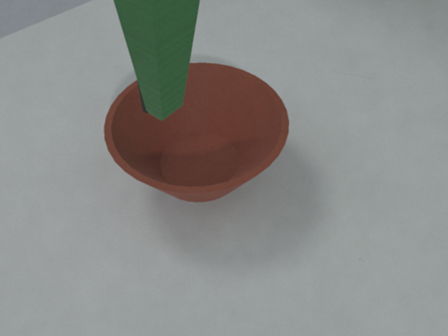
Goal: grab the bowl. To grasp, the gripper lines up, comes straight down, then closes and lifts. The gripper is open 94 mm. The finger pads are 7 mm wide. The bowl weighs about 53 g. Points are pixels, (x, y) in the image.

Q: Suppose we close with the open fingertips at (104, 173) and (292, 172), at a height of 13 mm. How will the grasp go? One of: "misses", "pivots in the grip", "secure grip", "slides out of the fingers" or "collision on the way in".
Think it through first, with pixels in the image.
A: Way in: clear.
The fingers overlap it by 23 mm from their tips.
Width at the pads: 84 mm
Once gripped, the pads press on it about 5° from head-on.
Weight: about 53 g
Center of mass: (198, 145), 16 mm horizontally from the middle of where it's gripped
The pads can hold that.
Answer: secure grip
